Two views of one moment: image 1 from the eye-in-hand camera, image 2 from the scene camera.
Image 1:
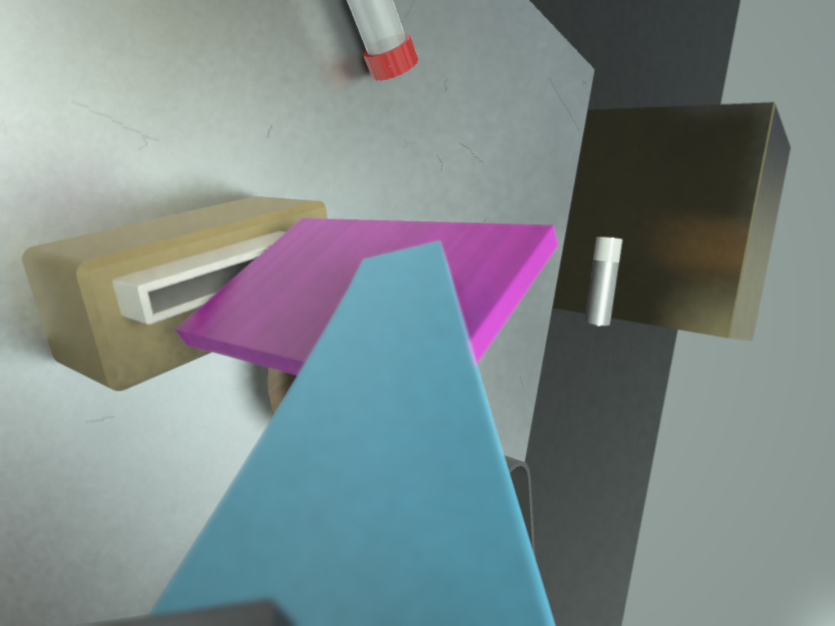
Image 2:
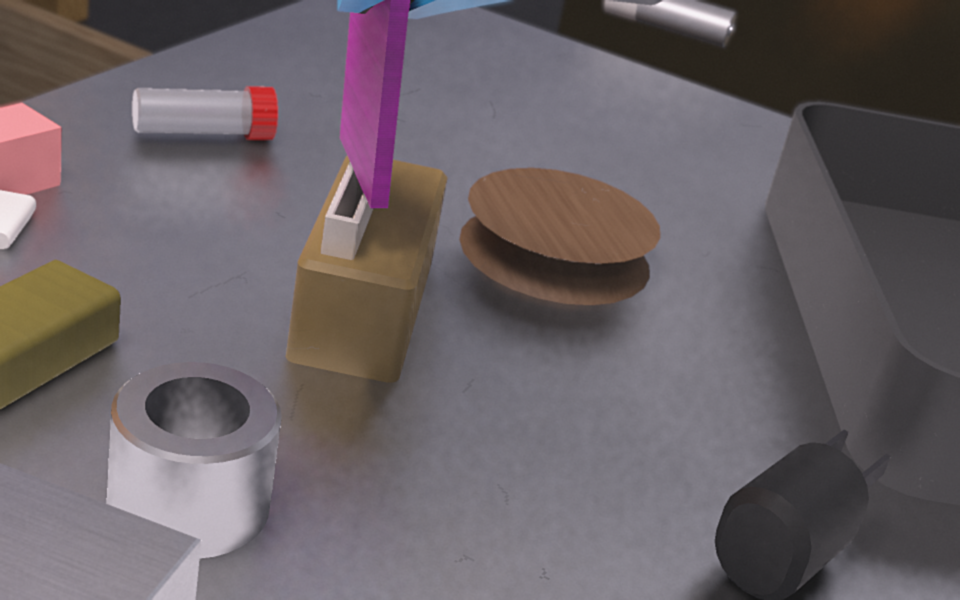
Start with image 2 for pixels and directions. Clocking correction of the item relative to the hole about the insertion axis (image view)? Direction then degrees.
CW 21.4 deg
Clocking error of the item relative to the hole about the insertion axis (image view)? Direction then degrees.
CCW 21.4 deg
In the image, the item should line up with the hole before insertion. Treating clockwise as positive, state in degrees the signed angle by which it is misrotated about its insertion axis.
-21.4°
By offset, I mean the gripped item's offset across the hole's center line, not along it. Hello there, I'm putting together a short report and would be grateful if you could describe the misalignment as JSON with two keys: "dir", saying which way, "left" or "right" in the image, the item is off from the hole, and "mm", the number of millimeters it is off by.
{"dir": "right", "mm": 1}
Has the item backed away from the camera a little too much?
Yes
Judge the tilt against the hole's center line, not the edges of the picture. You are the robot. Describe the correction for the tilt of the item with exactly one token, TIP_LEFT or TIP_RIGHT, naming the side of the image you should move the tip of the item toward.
TIP_LEFT
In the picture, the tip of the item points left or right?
right
